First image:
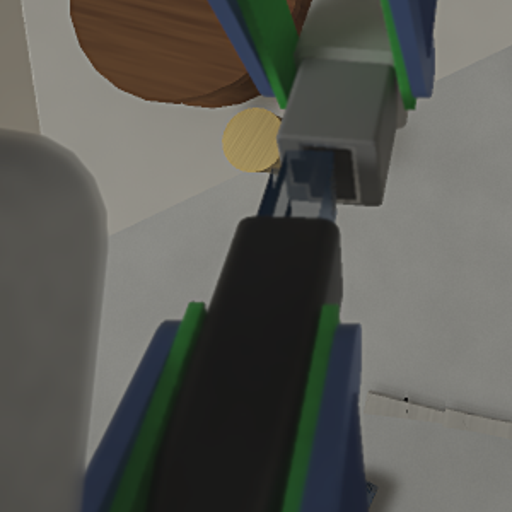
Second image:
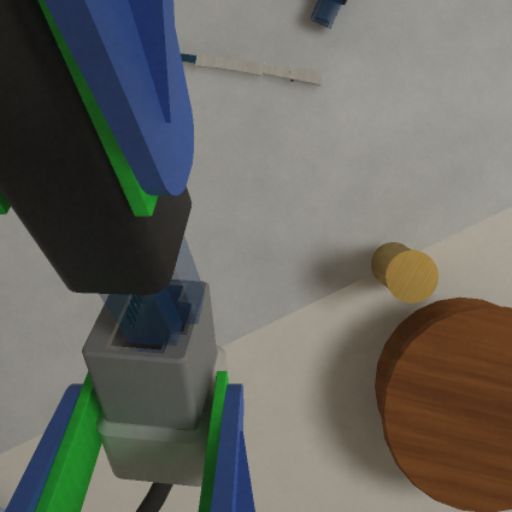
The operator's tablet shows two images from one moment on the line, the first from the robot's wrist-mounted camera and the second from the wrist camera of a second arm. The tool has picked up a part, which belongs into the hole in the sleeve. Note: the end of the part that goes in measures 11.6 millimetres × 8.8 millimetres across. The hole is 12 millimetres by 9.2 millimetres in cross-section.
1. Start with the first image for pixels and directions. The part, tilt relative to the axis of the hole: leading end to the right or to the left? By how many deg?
1° left

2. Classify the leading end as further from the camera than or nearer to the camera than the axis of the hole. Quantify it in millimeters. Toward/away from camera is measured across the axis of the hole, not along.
0.7 mm further

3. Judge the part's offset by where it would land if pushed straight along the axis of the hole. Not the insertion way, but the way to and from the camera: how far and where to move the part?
0.7 mm closer to the camera

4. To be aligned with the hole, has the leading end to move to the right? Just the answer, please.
Yes

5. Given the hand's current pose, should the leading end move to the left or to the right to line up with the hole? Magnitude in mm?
2.3 mm right

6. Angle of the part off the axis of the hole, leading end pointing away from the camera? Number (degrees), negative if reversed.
12

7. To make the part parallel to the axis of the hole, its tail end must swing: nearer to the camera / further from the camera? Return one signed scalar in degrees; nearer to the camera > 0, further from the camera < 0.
-12
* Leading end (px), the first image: (312, 181)
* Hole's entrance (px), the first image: (330, 173)
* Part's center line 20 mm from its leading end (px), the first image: (285, 288)
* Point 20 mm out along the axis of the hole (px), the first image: (298, 298)
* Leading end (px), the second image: (164, 307)
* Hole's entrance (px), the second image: (149, 314)
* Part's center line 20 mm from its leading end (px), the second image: (120, 215)
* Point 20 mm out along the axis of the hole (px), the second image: (124, 201)
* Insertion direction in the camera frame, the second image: [0.00, 0.80, 0.59]
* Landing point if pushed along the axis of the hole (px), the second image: (165, 314)
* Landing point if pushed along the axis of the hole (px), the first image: (314, 173)

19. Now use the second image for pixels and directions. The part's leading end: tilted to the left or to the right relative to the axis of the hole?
Right

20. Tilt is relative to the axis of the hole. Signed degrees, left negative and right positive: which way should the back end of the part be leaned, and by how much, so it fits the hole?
+8°
